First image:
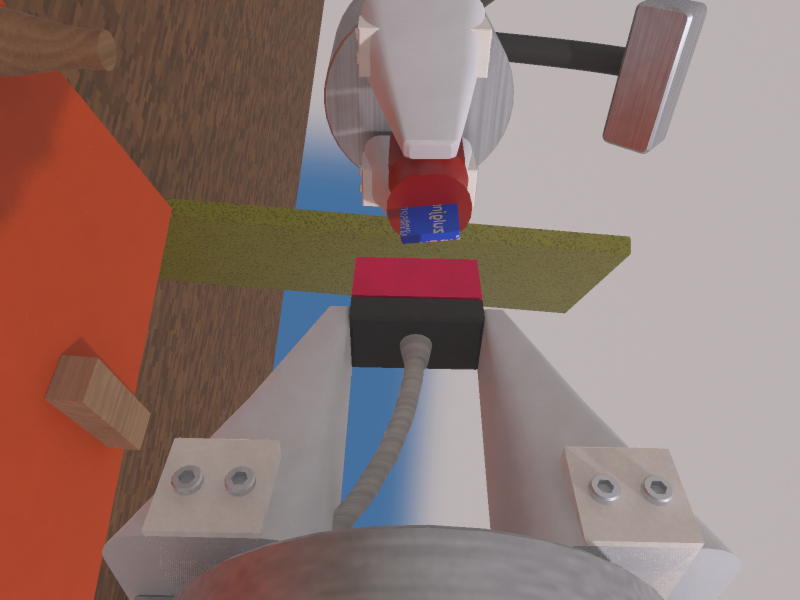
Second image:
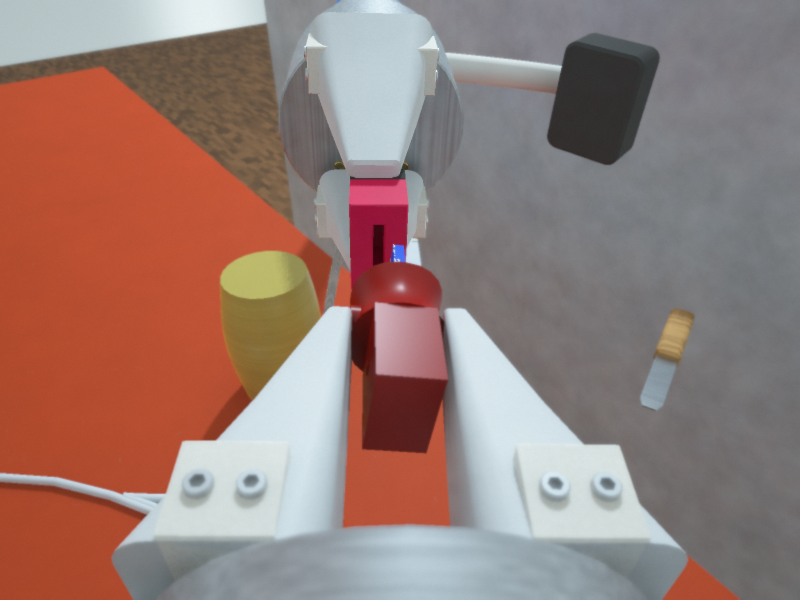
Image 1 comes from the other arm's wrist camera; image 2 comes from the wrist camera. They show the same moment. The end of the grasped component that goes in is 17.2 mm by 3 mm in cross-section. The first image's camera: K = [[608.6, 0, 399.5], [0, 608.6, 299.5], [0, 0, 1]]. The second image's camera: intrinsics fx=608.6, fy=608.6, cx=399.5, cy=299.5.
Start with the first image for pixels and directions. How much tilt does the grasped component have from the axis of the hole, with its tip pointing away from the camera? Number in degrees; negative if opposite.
0.0
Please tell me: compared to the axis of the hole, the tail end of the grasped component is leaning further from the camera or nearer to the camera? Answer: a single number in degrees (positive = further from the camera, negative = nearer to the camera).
0.0
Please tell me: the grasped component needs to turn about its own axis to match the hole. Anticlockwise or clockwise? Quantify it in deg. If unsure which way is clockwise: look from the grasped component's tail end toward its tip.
7.2° anticlockwise
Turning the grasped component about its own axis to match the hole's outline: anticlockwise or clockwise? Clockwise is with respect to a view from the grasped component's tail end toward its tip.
Anticlockwise
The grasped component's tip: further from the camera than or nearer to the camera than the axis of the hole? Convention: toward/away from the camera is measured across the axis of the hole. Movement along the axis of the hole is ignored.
Nearer
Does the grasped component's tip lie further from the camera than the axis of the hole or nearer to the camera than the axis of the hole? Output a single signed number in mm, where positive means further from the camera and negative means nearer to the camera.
-3.9
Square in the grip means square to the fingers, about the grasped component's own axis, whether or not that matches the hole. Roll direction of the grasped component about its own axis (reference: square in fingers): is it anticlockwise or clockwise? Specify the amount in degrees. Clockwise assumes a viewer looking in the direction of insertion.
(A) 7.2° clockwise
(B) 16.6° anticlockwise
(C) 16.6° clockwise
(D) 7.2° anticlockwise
A
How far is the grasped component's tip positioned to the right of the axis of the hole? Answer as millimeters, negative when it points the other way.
4.4
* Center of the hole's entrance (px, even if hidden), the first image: [415, 283]
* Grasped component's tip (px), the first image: [430, 237]
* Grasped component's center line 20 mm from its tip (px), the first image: [428, 200]
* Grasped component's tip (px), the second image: [393, 268]
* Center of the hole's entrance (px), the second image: [378, 249]
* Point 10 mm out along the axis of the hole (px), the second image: [378, 268]
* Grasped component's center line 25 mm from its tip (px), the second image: [397, 326]
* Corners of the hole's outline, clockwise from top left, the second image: [373, 225], [383, 225], [383, 272], [373, 272]
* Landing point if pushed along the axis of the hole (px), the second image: [391, 238]
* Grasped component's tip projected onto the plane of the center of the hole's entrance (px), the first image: [431, 271]
